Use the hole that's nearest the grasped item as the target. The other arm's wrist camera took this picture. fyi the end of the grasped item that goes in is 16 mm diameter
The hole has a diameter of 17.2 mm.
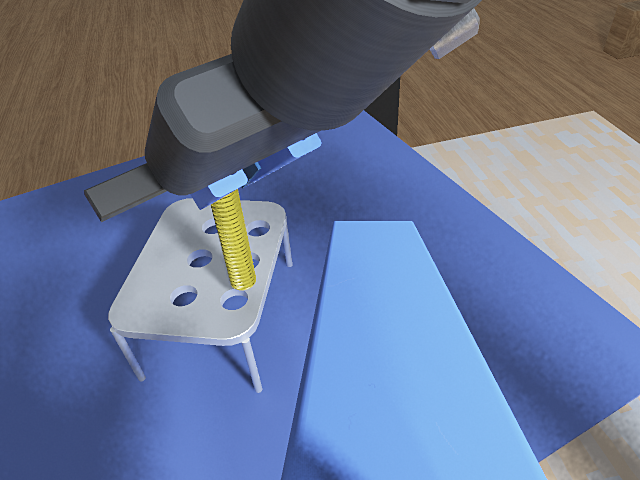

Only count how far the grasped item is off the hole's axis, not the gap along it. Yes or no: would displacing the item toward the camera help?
Yes

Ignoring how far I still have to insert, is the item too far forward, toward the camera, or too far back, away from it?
It's too far back.

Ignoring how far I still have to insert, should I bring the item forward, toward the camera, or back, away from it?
I should bring it forward.

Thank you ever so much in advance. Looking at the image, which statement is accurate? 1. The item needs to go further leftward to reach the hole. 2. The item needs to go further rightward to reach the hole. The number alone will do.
1
